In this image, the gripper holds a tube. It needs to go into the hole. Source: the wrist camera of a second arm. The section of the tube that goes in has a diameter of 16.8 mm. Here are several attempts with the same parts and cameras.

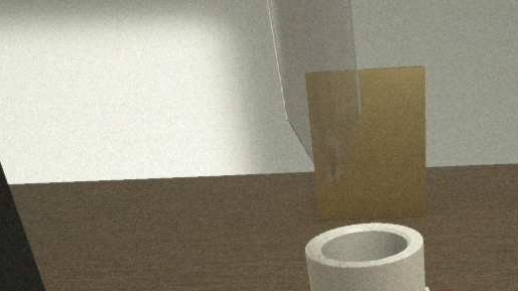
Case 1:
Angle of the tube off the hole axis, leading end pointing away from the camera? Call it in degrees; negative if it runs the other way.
4

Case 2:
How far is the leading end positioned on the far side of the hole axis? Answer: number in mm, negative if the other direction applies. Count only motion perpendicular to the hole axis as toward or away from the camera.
14.8
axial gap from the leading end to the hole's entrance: 11.5 mm

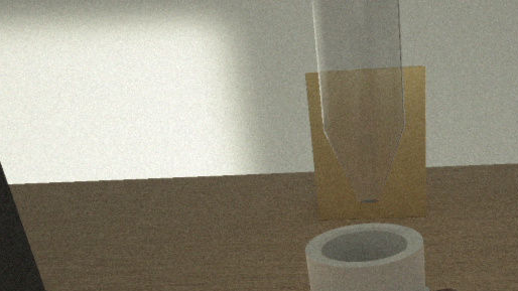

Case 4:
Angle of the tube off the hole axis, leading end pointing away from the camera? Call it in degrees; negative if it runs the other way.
-8

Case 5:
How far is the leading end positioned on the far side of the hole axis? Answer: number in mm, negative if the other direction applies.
0.3
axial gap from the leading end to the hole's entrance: 9.2 mm

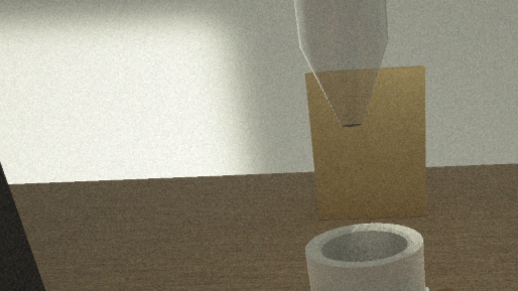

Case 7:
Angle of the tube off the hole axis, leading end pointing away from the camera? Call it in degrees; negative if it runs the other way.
0

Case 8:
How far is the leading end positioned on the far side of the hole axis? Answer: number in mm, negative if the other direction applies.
0.7
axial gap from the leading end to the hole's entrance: 25.2 mm

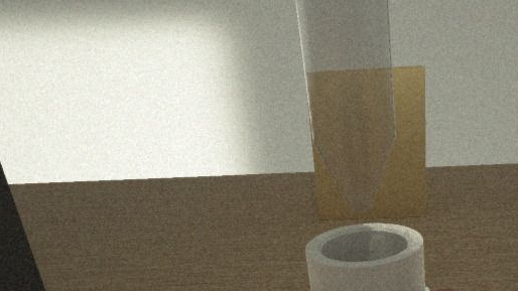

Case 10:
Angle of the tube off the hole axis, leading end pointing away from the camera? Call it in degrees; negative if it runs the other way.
0

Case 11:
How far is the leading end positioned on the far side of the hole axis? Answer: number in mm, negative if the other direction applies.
0.0
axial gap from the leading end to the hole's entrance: 7.7 mm

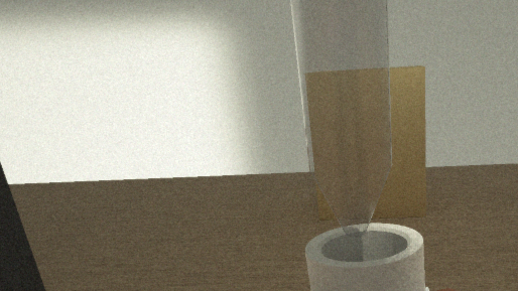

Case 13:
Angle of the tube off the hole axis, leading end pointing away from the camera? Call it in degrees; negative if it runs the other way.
4

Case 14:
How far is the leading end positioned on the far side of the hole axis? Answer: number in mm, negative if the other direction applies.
-0.9
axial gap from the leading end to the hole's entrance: 2.7 mm

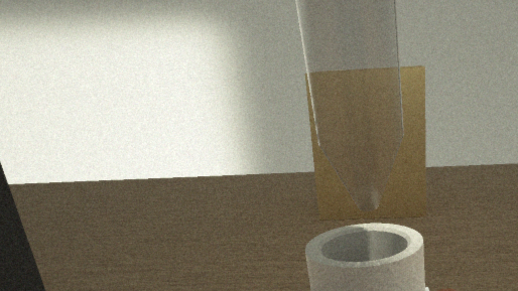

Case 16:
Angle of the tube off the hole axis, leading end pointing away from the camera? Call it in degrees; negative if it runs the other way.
9

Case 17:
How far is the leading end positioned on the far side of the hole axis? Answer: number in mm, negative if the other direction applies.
-0.8
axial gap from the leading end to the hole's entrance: 8.4 mm

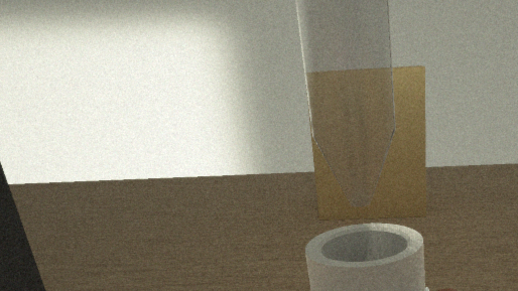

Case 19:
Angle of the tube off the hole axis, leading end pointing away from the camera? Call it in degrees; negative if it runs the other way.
0

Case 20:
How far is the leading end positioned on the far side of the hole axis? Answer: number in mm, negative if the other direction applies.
0.0
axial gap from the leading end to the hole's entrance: 8.9 mm

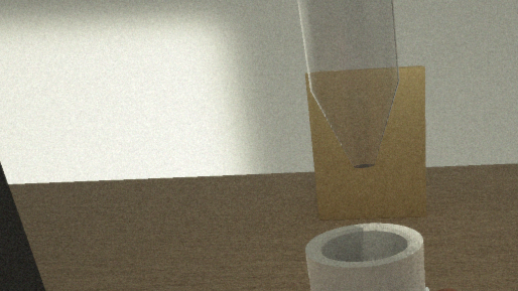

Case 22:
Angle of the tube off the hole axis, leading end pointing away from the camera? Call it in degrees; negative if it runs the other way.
-2

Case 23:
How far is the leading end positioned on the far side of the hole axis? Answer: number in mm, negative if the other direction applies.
-3.6
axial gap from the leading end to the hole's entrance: 17.7 mm
